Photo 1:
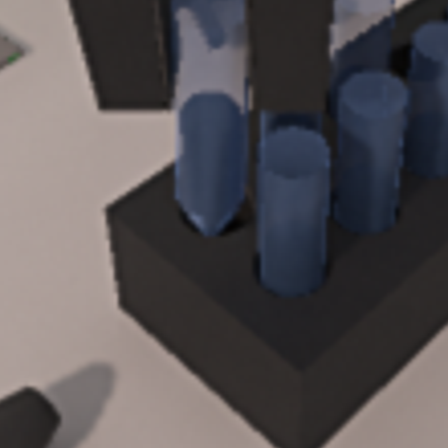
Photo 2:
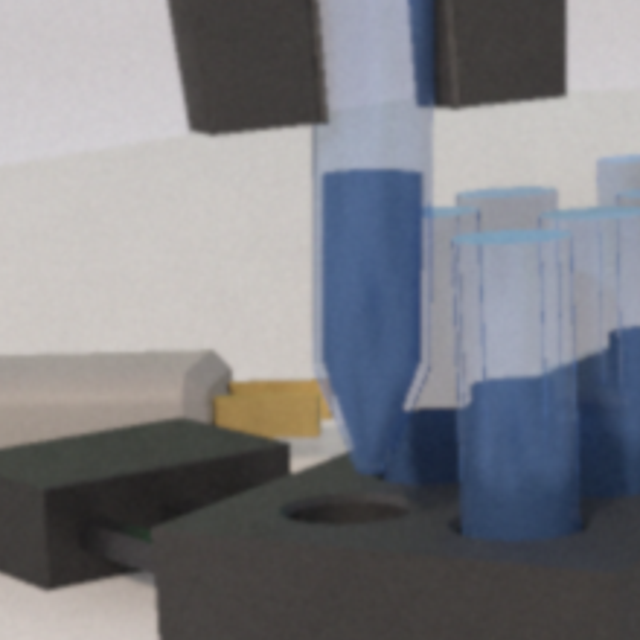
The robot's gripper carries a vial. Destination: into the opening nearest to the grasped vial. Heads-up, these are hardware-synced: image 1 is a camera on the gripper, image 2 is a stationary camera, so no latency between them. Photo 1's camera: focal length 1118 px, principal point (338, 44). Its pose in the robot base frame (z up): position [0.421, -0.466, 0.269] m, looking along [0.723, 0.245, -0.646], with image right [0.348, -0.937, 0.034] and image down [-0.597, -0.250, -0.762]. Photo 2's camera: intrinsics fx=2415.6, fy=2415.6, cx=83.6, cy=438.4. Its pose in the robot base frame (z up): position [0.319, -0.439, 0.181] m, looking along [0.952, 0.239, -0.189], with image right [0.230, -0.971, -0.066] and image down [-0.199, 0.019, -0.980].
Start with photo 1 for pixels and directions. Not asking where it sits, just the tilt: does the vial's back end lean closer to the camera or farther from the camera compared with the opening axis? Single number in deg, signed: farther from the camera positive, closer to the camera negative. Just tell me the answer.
-2

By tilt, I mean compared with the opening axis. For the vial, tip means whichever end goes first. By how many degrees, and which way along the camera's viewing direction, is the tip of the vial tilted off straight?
2° away from the camera

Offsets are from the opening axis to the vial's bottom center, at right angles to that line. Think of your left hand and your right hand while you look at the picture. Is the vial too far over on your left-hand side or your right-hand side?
It's too far over on the left-hand side.

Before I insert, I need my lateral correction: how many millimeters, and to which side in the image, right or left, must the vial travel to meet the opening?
1 mm, right

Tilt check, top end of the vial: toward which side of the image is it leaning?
Right

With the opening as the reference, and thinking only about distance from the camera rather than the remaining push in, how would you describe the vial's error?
Closer to the camera than the target

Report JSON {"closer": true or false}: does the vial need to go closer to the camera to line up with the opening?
{"closer": false}

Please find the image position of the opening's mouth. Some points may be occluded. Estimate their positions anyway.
(217, 206)

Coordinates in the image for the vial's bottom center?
(211, 230)

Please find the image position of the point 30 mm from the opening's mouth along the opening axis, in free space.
(209, 65)

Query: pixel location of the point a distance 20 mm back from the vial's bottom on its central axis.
(210, 139)

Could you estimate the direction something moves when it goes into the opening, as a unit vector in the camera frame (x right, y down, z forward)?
[-0.03, 0.76, 0.65]

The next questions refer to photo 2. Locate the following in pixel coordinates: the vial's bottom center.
(371, 471)

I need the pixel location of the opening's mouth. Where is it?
(347, 508)

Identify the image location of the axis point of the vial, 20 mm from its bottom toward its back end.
(371, 236)

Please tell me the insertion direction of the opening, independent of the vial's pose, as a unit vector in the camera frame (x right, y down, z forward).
[0.07, 0.98, 0.19]

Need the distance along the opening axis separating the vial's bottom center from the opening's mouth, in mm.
5

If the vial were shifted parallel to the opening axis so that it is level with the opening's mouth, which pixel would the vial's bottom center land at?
(373, 531)

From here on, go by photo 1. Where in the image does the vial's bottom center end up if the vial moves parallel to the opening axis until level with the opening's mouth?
(212, 253)

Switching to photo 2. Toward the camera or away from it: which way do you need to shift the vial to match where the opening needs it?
Away

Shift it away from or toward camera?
Away
